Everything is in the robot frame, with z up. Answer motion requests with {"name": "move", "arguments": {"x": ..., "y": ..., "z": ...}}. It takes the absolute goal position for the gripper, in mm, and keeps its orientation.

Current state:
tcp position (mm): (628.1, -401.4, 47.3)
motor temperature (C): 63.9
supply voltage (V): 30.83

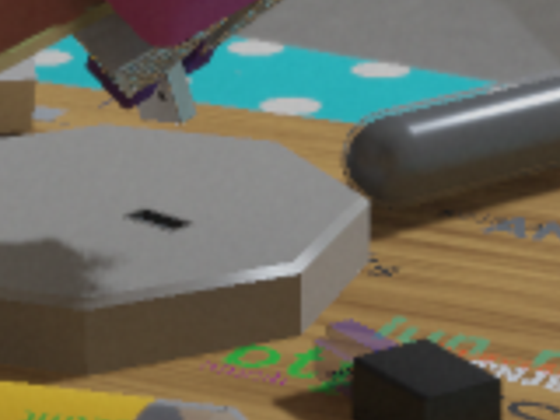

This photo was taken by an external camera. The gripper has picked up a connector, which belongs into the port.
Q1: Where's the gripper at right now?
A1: (628.1, -401.4, 47.3)

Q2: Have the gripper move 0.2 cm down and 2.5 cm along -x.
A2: {"name": "move", "arguments": {"x": 603.1, "y": -401.4, "z": 45.3}}
